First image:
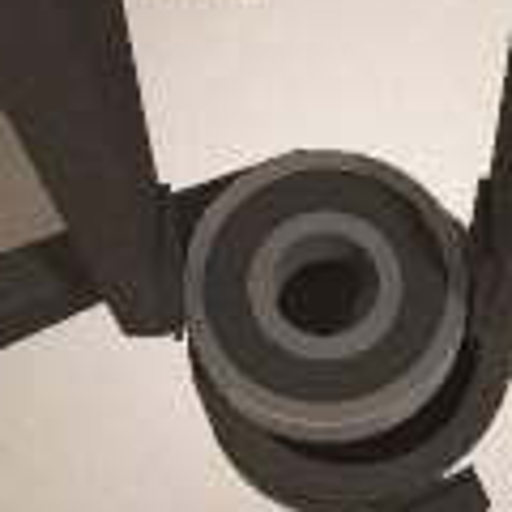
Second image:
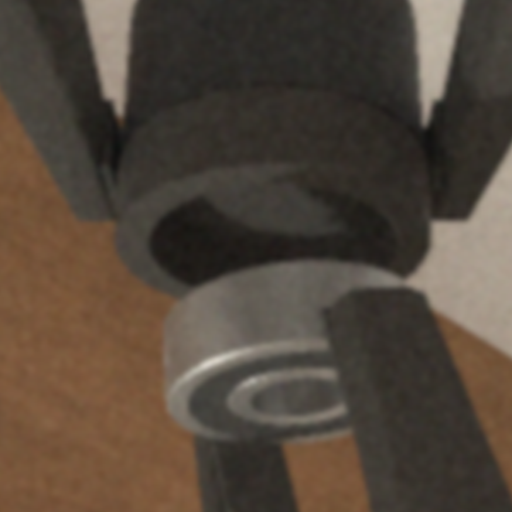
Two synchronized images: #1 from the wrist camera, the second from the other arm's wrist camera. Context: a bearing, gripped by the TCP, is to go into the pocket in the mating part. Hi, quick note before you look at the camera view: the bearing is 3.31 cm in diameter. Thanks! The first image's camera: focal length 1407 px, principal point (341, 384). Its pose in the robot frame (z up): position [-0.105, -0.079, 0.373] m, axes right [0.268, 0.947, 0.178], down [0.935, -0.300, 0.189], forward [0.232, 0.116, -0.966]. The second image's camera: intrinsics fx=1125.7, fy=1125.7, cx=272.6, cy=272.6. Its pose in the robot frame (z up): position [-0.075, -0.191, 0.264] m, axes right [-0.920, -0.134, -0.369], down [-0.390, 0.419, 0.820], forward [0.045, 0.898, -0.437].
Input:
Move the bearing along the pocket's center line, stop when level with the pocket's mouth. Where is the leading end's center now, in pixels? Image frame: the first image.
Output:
(325, 329)
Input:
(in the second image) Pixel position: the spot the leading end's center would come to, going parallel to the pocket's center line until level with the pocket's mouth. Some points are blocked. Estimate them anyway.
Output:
(291, 239)
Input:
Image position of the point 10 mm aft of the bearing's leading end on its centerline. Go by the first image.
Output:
(324, 284)
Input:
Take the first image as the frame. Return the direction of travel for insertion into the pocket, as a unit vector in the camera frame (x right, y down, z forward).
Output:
[-0.04, 0.16, 0.99]
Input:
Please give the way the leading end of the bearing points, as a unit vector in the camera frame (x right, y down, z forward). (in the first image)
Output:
[0.03, 0.23, 0.97]
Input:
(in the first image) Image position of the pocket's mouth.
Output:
(352, 336)
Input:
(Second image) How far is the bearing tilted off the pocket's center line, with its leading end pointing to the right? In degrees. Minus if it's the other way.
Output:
-5
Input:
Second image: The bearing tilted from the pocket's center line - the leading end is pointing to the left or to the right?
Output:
left
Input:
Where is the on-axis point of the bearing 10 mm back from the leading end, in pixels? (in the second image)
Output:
(300, 396)
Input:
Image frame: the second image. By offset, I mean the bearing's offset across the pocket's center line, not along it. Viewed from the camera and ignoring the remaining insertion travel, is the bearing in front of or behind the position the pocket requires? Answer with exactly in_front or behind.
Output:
in_front
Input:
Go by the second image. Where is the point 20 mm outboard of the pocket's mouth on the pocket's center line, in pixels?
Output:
(273, 387)
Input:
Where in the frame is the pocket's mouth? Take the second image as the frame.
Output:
(273, 248)
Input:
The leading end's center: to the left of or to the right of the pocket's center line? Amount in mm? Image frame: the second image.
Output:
right, 2.5 mm
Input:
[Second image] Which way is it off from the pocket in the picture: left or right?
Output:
Right
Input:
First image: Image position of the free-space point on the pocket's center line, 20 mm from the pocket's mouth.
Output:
(360, 303)
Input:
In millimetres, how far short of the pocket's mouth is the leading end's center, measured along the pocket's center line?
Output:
12.5 mm
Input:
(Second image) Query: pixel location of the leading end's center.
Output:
(292, 324)
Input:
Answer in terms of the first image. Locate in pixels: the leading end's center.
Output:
(328, 308)
